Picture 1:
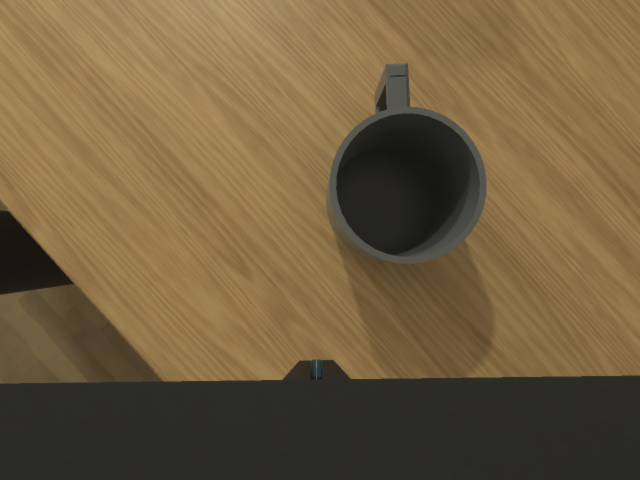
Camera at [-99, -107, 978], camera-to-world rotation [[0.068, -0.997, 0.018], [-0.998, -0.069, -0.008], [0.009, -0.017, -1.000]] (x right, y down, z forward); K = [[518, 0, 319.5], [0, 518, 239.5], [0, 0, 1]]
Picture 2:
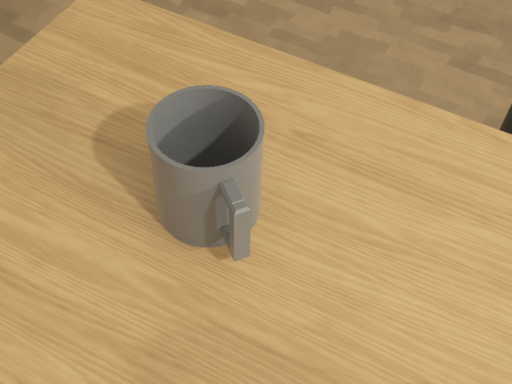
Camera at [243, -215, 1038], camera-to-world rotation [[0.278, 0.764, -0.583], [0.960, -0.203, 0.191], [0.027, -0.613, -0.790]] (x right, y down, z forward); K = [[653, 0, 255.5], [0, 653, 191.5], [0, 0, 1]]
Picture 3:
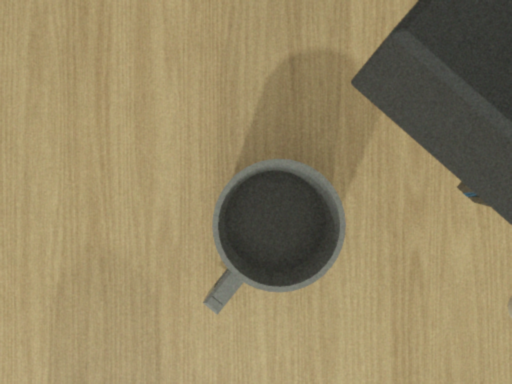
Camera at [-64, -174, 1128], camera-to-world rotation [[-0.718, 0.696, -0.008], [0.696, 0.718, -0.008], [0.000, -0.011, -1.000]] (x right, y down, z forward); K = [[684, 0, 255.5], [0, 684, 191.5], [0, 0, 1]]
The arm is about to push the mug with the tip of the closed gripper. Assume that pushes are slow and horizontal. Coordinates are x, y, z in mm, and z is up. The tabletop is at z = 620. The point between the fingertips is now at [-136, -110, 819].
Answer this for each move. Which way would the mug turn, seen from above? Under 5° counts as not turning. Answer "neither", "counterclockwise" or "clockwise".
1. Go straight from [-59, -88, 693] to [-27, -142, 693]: clockwise
